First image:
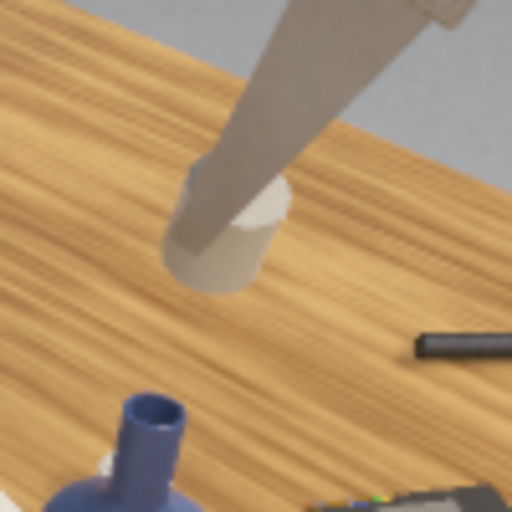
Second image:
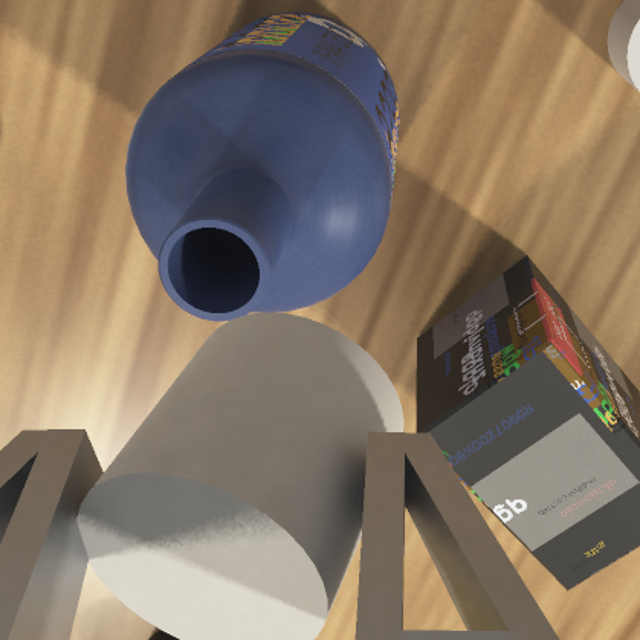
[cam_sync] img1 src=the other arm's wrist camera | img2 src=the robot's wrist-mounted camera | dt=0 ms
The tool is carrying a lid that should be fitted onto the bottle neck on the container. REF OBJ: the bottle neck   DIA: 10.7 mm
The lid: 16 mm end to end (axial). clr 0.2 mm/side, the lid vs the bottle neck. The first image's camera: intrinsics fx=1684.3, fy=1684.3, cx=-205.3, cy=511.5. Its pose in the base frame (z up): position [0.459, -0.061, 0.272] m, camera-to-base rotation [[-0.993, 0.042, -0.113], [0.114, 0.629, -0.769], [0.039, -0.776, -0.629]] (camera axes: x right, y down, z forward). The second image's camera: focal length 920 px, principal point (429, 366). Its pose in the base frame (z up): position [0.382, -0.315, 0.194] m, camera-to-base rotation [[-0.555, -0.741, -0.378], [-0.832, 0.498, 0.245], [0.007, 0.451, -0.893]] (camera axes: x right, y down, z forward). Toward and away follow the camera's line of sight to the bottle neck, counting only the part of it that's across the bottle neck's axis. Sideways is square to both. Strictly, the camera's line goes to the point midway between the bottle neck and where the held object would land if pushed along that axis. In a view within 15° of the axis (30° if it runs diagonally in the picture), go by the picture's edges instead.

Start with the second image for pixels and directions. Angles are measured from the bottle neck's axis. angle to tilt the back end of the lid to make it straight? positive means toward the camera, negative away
+16°
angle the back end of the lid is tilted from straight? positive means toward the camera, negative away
-16°
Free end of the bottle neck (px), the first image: (155, 410)
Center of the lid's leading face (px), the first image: (208, 258)
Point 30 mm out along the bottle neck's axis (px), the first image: (189, 253)
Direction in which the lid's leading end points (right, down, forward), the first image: [-0.08, 0.53, 0.84]
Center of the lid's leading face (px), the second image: (299, 401)
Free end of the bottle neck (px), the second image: (213, 271)
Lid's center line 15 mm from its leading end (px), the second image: (210, 554)
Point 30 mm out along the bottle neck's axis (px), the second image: (123, 431)
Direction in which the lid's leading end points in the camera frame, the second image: [0.26, -0.59, 0.76]
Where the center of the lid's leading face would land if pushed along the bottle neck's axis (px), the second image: (329, 282)
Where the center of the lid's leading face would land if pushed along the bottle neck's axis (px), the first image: (181, 379)
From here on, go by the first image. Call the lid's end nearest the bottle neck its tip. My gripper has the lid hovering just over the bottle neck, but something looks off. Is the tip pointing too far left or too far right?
Too far left.
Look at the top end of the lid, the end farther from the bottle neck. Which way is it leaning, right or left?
Right
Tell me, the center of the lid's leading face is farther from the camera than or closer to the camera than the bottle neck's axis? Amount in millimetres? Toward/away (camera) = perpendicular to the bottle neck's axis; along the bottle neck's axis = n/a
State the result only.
Farther, 10.6 mm
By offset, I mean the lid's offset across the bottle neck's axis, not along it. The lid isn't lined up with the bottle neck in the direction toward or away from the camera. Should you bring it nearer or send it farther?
Nearer
